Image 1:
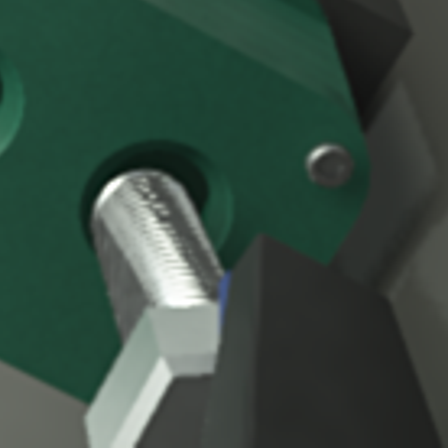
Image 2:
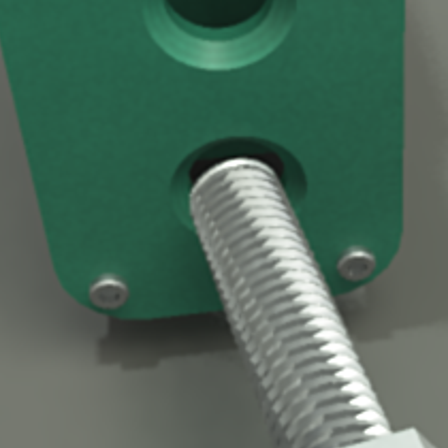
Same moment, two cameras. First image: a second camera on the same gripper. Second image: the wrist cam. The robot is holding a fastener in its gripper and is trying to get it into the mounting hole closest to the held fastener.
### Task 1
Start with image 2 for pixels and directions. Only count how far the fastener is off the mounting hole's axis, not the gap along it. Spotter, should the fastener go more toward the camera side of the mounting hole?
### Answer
No
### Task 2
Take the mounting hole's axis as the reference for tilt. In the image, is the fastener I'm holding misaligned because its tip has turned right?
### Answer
No
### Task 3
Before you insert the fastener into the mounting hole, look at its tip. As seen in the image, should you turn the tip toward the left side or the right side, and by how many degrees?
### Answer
The right side, 10 degrees
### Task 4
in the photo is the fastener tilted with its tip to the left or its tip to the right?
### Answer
left
